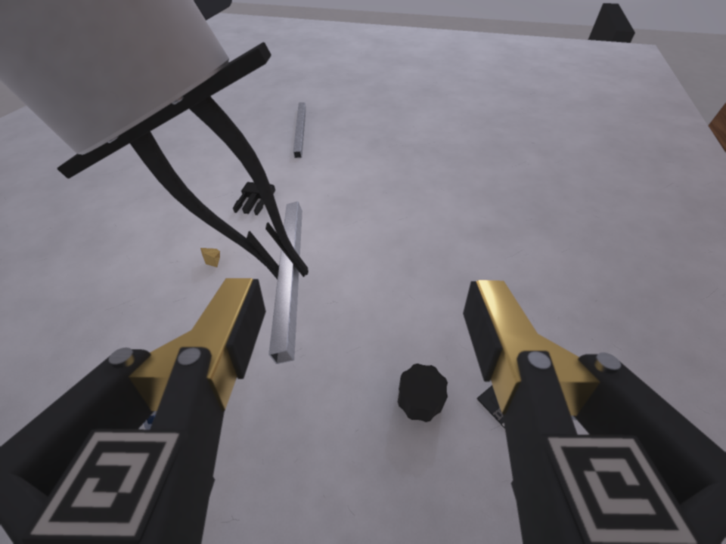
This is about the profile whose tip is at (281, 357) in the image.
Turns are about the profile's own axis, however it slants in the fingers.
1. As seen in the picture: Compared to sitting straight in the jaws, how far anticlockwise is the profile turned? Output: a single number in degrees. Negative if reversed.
-11
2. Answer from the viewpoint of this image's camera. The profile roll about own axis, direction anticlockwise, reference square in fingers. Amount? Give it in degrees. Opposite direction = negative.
-11
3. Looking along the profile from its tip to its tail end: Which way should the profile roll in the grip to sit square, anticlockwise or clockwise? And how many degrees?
anticlockwise, 11 degrees
